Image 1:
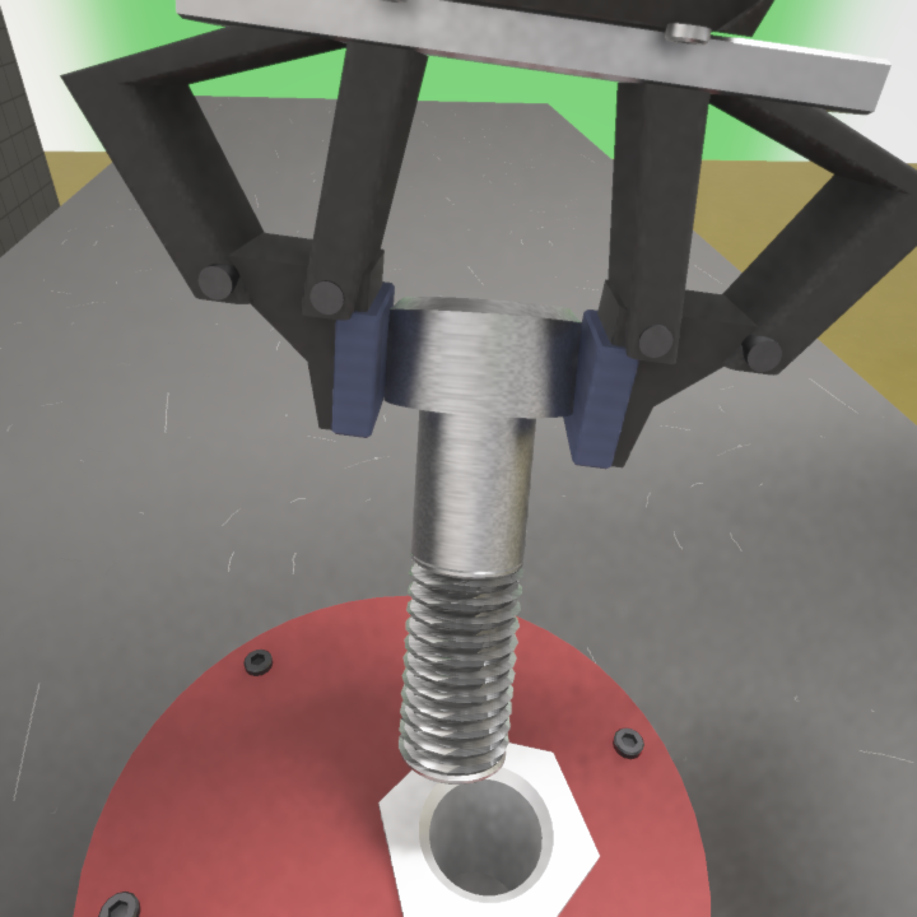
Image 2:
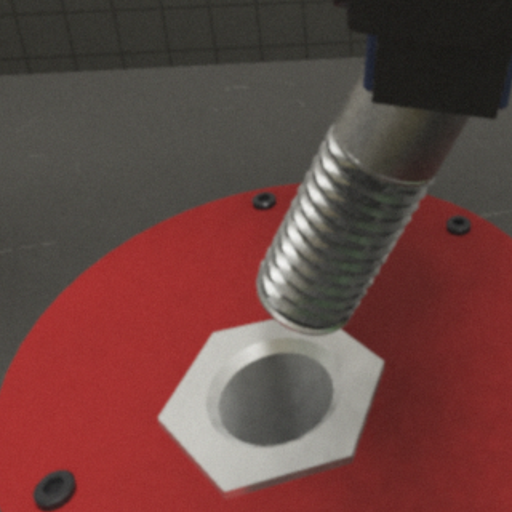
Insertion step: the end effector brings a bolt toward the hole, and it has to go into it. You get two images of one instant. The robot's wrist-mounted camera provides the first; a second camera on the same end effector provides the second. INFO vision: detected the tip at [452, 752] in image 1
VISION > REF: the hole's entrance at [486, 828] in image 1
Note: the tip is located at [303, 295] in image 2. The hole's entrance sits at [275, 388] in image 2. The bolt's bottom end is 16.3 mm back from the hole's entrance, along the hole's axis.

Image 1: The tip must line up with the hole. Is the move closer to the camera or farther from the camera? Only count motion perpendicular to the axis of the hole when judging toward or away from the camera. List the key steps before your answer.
Image 1: tip at [452, 752], hole at [486, 828]
Image 2: tip at [303, 295], hole at [275, 388]
Let g be the gap along the axis, d the offset away from image 1's camera, and s the offset to the right in image 1
s ≈ -7.5 mm
In image 1 it looks 11.0 mm out along the axis: 0.43 g + 0.9 d + 0.05 s = 11.0
In image 2 it looks 14.9 mm out along the axis: 0.68 g - 0.27 d - 0.68 s = 14.9
Solving: g = 16.3 mm, d = 4.8 mm
Answer: Closer
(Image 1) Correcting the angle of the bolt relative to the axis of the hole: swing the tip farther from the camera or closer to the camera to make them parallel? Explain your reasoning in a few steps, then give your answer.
If it were straight, the bolt would be seen about 31° from end-on
It's seen about 57° from end-on
Its top leans 57 - 31 = 26° farther from the camera, so its tip points closer to the camera
Answer: Farther
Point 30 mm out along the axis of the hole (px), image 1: [497, 739]
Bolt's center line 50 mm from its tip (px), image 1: [472, 482]
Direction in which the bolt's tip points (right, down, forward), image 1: [-0.07, 0.98, 0.17]
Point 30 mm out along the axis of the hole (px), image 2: [259, 261]
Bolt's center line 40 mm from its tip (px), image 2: [393, 132]
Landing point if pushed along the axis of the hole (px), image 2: [310, 359]
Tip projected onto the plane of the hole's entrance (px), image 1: [450, 798]
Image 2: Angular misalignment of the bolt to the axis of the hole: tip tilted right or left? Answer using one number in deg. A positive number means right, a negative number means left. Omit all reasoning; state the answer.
-25
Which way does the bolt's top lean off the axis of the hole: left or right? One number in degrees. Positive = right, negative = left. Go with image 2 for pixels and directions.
25
